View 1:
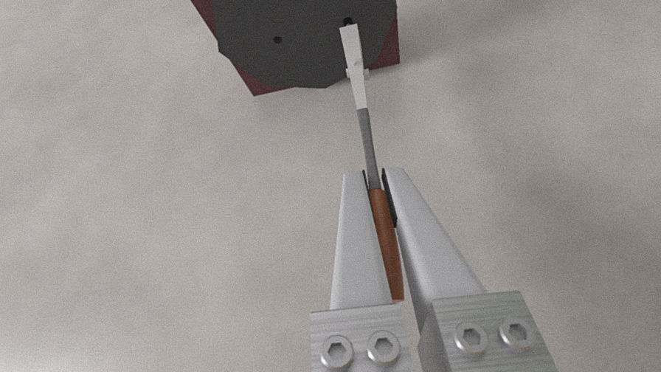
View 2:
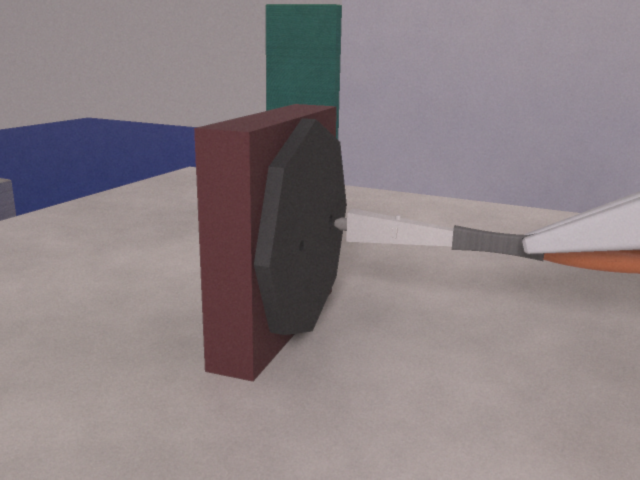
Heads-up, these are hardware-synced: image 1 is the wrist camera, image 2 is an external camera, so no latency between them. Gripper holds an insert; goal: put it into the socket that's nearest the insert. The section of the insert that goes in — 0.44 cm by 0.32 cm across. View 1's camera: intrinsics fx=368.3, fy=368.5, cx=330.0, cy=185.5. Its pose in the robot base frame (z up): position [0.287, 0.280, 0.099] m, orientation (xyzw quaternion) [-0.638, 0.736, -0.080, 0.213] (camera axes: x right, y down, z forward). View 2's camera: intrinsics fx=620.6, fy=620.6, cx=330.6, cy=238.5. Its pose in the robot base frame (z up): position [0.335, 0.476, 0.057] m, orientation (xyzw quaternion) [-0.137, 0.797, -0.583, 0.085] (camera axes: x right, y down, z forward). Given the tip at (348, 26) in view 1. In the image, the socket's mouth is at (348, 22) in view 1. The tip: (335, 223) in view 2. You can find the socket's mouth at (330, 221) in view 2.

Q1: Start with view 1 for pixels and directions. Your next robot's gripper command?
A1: It's lined up and straight, so slide it straight in.

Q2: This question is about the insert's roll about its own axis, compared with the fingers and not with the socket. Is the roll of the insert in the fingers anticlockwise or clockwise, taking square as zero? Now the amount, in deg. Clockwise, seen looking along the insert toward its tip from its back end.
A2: anticlockwise, 11 deg

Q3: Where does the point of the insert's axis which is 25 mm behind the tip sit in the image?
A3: (357, 79)

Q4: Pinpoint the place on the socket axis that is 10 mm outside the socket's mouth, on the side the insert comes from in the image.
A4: (351, 42)

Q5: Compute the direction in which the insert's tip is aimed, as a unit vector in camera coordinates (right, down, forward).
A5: [-0.10, -0.91, 0.41]

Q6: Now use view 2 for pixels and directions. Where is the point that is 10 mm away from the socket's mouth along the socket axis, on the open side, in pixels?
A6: (359, 225)

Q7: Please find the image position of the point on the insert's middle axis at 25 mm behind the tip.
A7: (407, 231)

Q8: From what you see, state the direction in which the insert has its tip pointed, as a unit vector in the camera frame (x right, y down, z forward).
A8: [-0.95, -0.12, 0.29]

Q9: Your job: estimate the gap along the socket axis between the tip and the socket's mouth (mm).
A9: 1.6 mm

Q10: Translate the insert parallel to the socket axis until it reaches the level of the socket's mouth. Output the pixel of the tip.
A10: (330, 222)

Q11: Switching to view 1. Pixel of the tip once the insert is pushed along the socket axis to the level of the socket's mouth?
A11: (348, 23)
